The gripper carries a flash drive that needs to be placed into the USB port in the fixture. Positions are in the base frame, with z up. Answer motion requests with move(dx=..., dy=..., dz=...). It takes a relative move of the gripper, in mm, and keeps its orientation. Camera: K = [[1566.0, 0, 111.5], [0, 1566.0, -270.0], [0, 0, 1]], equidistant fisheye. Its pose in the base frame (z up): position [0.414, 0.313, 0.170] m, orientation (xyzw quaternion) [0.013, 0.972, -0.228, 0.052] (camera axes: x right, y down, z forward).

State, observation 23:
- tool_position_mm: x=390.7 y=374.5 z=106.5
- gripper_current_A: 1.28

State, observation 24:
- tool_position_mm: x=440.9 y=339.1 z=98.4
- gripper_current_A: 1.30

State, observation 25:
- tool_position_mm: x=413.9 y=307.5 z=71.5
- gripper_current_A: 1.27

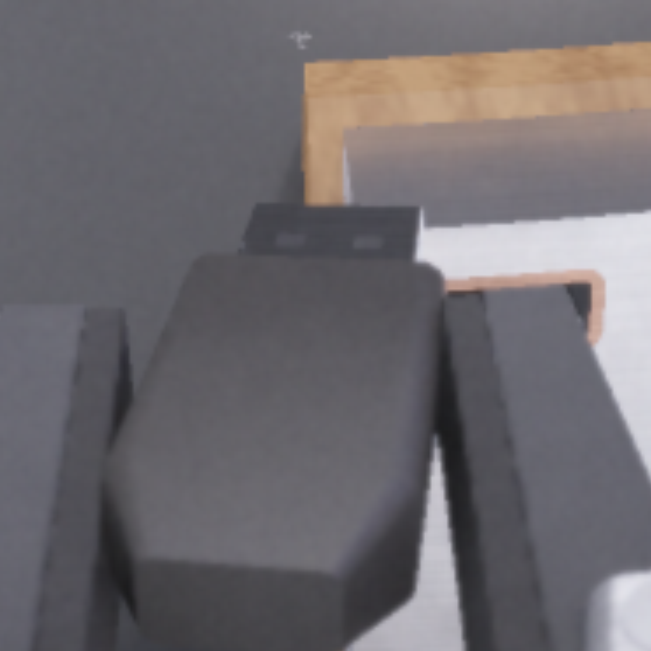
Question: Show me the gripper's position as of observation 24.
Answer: x=440.9 y=339.1 z=98.4
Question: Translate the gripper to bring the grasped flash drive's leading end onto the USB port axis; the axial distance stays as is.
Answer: move(dx=-12.7, dy=7.6, dz=-5.5)
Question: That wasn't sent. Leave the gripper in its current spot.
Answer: move(dx=0.0, dy=0.0, dz=0.0)
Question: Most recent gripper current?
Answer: 1.27 A
